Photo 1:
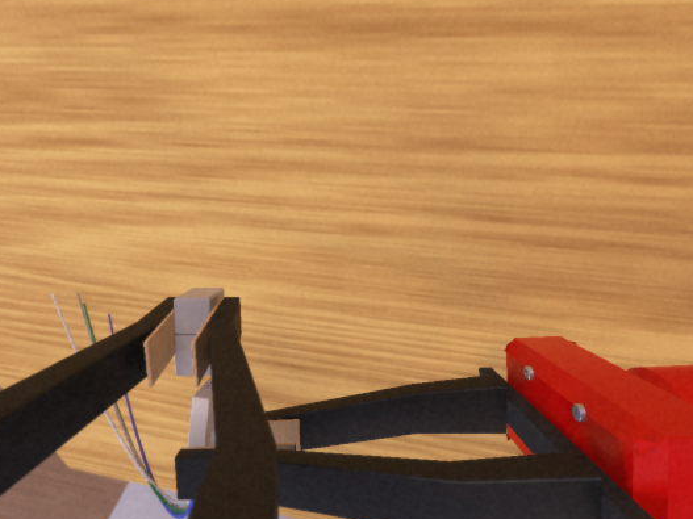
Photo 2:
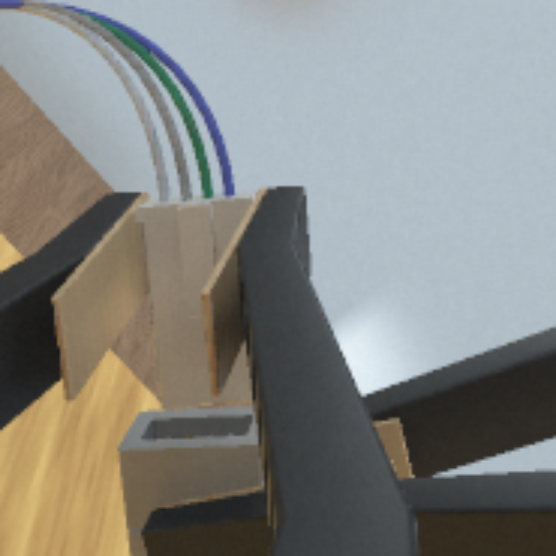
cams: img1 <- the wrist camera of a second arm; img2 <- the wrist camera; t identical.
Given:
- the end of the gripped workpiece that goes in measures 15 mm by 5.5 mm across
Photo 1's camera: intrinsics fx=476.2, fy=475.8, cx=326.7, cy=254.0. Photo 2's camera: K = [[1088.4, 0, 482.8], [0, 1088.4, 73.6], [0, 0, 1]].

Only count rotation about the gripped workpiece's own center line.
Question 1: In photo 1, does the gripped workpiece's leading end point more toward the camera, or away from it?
Toward

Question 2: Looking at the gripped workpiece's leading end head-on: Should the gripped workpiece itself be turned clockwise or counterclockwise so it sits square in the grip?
Counterclockwise
